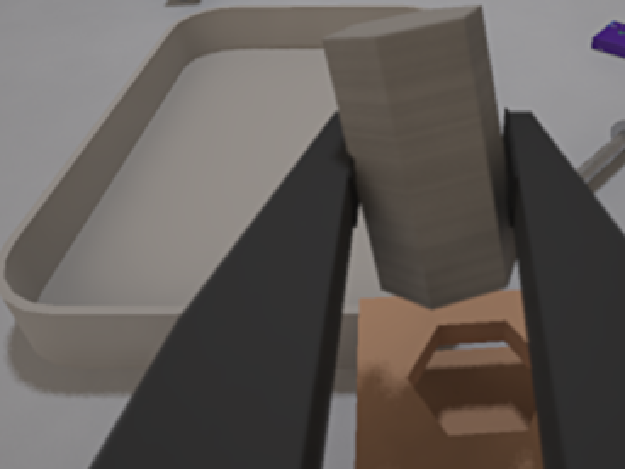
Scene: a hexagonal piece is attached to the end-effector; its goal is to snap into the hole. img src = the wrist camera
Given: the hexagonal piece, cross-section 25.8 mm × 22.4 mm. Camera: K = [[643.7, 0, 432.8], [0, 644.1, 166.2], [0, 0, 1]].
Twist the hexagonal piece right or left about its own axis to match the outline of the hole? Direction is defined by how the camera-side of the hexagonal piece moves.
left
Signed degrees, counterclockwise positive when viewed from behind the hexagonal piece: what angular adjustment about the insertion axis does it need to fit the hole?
-12
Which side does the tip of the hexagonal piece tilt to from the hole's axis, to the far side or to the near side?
near side
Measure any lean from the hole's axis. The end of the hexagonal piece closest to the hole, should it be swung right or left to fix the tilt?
It should be swung left.
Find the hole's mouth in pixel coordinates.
(479, 373)
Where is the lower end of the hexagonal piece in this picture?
(451, 269)
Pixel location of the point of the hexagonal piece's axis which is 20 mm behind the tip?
(431, 164)
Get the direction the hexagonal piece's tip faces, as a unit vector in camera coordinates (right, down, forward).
[0.18, 0.93, 0.32]
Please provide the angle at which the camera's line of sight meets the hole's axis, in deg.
35
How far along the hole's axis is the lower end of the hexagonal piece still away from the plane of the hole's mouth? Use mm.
29.9 mm
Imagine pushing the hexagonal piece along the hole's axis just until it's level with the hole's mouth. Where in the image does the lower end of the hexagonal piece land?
(450, 371)
